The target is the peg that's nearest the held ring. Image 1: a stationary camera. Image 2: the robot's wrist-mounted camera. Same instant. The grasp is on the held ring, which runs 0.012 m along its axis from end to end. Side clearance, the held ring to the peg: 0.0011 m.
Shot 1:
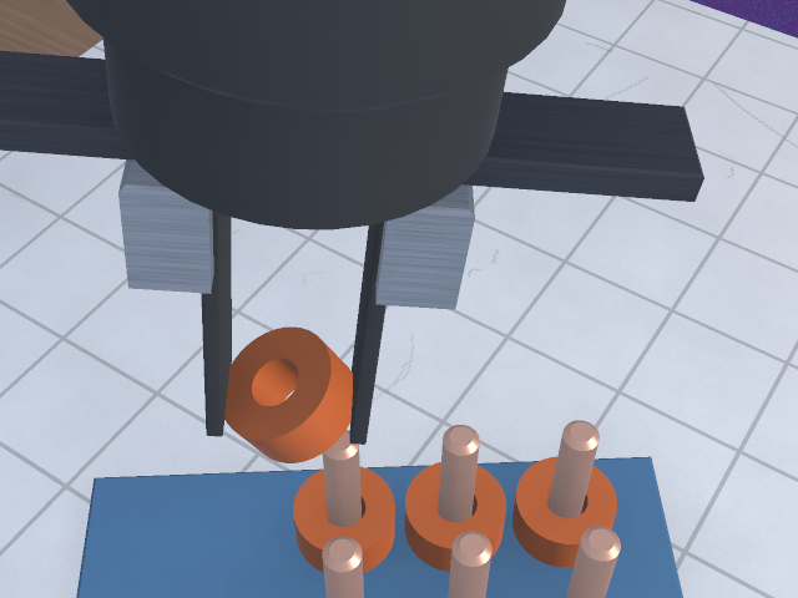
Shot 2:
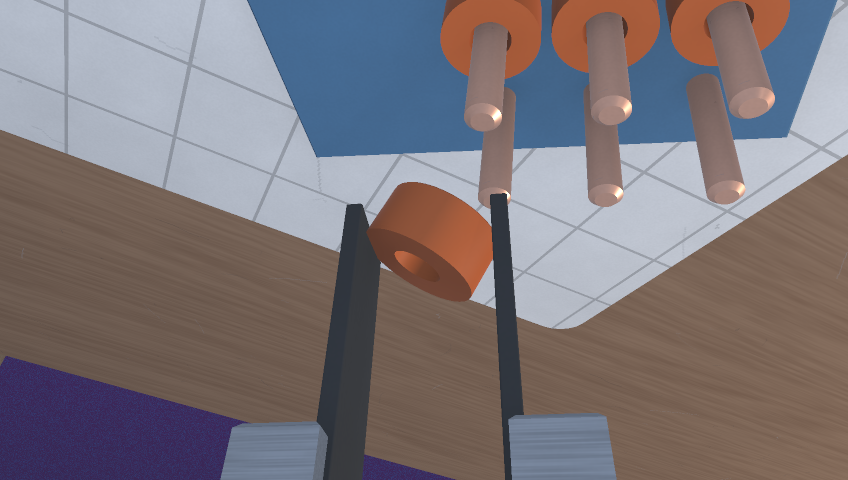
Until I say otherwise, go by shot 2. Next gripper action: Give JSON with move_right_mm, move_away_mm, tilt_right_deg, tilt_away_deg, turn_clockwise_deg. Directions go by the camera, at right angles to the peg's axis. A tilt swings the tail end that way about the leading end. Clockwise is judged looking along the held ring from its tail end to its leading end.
{"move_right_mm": 5.4, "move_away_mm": -7.6, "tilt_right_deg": 23, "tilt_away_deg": -12, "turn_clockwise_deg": 0}
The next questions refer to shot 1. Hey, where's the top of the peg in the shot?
(340, 440)
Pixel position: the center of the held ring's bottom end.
(303, 407)
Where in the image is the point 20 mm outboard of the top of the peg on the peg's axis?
(337, 387)
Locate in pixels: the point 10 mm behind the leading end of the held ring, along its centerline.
(279, 386)
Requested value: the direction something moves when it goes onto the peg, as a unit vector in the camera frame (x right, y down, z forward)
[-0.01, 0.65, 0.76]
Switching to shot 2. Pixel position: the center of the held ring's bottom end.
(445, 220)
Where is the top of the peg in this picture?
(482, 122)
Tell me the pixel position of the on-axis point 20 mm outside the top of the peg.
(475, 190)
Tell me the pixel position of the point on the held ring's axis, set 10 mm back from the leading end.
(422, 258)
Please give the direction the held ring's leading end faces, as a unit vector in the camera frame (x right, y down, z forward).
[0.50, -0.79, 0.37]
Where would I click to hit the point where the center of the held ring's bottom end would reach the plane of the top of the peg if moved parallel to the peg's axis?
(455, 144)
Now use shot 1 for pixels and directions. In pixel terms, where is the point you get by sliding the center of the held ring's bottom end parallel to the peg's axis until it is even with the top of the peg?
(309, 466)
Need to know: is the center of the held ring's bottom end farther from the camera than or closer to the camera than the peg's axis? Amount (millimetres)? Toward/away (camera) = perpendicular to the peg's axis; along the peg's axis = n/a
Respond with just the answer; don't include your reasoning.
Closer, 5.9 mm
